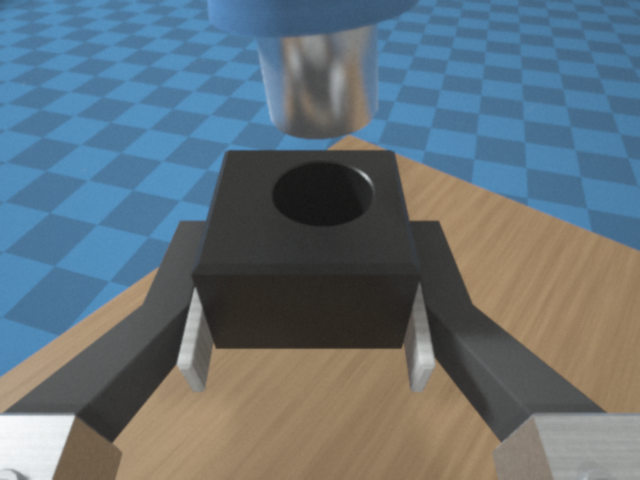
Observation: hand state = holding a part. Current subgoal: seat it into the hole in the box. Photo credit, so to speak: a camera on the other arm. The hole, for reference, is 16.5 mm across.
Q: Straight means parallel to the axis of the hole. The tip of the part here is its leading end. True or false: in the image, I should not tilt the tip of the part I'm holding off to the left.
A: False

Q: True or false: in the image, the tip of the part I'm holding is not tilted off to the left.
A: True

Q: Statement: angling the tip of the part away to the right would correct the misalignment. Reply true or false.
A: false

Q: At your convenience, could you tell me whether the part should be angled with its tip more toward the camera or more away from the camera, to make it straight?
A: Away

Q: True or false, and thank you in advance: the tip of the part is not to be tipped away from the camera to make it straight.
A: False

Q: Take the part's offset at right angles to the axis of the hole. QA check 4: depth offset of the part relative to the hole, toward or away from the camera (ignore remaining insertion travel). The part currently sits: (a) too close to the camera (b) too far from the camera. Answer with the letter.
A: b
